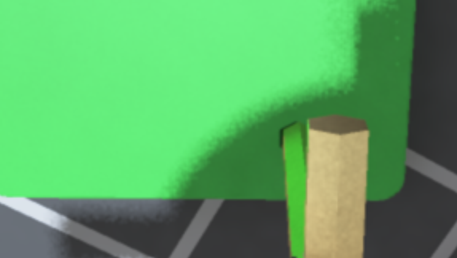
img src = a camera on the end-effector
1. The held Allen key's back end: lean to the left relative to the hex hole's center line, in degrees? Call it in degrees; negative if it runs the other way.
-2

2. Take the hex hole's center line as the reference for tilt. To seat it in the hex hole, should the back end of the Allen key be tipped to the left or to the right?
left

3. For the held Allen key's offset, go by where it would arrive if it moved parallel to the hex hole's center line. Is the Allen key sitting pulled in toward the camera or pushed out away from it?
Pulled in toward the camera, 3 mm.

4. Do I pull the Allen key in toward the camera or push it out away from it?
Push it out away from the camera, 3 mm.

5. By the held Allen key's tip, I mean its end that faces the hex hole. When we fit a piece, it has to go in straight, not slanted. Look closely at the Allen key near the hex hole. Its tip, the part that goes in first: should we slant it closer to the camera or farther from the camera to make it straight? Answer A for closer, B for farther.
A

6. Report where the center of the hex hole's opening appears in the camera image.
(295, 138)

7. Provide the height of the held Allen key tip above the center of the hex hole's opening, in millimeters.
6 mm

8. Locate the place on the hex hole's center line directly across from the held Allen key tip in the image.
(295, 151)

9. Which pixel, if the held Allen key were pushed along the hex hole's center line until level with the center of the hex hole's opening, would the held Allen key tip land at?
(298, 125)
